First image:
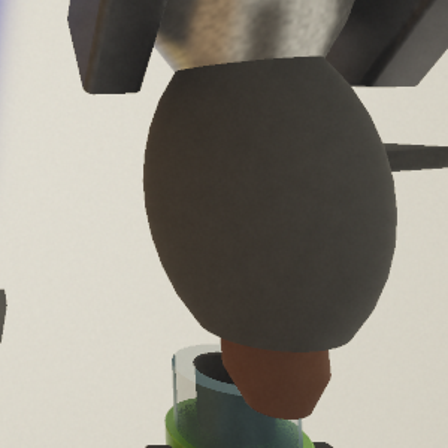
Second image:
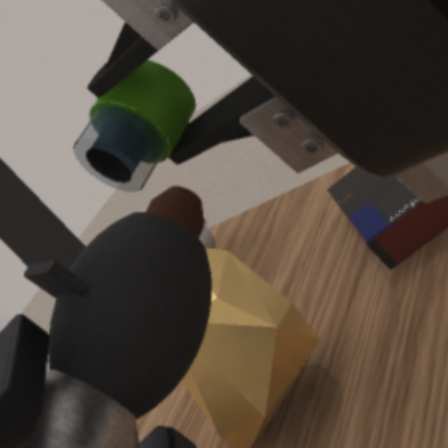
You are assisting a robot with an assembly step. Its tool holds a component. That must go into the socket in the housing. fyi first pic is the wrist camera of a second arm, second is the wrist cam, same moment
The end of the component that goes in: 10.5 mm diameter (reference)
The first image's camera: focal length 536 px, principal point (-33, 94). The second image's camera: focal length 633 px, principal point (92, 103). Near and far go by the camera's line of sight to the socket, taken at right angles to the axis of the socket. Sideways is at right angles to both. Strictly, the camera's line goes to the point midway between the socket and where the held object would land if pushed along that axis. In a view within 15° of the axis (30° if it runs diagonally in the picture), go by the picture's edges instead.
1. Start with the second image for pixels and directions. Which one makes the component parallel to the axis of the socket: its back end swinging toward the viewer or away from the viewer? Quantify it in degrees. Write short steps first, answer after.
If it were straight, the component would be seen about 63° from end-on
It's seen about 64° from end-on
Its back end leans 64 - 63 = 1° away from the viewer, so its tip points toward the viewer
Answer: toward, 1°
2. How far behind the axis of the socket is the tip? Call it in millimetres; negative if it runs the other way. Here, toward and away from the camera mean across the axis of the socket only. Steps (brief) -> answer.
The second image: tip at (185, 196), socket at (108, 166)
The first image: tip at (277, 403), socket at (232, 367)
Let g be the gap along the axis, d the offset away from the second image's camera, and s the offset to the right in the second image
s ≈ 16.3 mm
In the second image it looks -2.9 mm out along the axis: 0.9 g + 0.44 d - 0.03 s = -2.9
In the first image it looks 4.3 mm across the axis (right is positive): -0.7 d - 0.72 s = 4.3
Solving: g = 8.5 mm, d = -22.9 mm
Answer: -22.9
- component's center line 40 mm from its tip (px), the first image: (243, 43)
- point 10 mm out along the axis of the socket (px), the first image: (229, 304)
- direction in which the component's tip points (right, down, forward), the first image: [0.07, 1.00, -0.05]
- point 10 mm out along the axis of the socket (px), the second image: (86, 201)
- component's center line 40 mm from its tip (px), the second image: (84, 411)
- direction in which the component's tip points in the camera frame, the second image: [0.46, -0.74, 0.49]
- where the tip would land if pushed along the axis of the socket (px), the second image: (204, 161)
